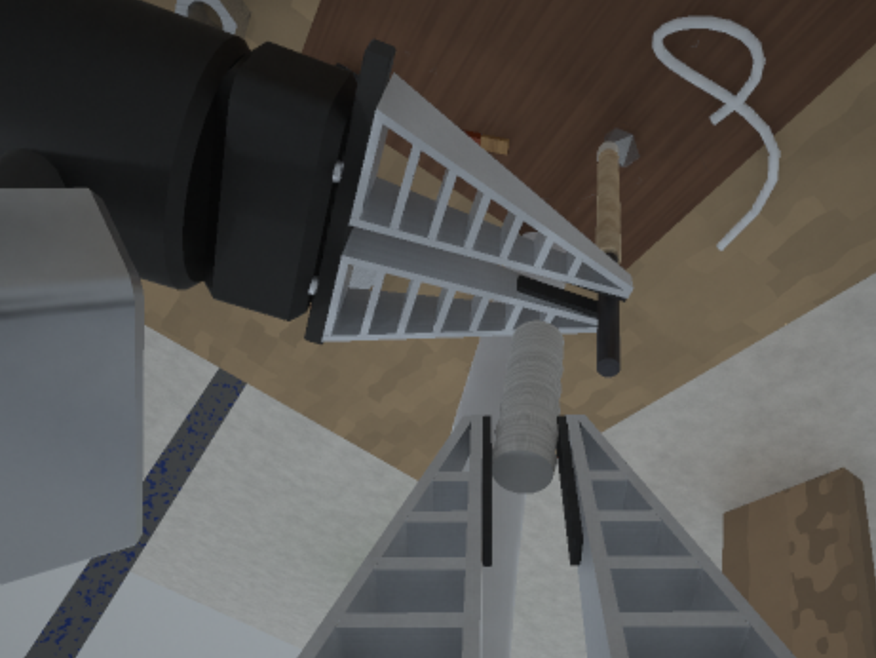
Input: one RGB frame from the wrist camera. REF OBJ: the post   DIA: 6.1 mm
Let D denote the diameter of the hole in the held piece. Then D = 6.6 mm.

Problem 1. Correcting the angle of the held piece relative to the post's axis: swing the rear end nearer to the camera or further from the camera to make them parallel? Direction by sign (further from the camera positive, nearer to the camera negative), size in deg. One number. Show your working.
Leading end at (537, 341)
30 mm back along its center line: (526, 434)
If it were straight, that would be at (525, 435)
The difference has a component of 1.0 px nearer to the camera
At about 3.93 px/mm, that's 1.0 / 3.93 = 0.3 mm
Its rear end leans asin(0.3 / 30) = 1° that way, so its leading end points further from the camera
Answer: 1

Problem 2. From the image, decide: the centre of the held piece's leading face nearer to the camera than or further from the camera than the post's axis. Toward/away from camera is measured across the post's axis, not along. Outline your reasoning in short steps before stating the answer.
Leading end at (537, 341), post at (608, 370)
Gap along the axis ≈ 15.7 mm
Pushed straight on, it lands at (543, 303)
Its miss has a component of 63.9 px nearer to the camera
Scale that way ≈ 3.37 px/mm
Offset = 63.9 / 3.37 = 19.0 mm
Answer: nearer

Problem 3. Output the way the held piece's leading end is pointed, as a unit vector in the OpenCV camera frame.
[0.13, -0.63, 0.77]
